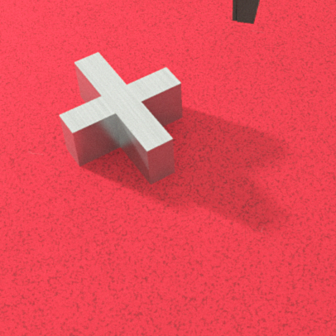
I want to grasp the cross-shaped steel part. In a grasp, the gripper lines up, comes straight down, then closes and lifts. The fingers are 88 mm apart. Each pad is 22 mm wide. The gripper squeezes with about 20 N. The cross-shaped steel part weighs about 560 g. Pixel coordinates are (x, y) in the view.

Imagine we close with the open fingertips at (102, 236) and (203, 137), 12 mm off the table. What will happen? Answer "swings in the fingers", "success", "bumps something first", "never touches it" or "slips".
slips
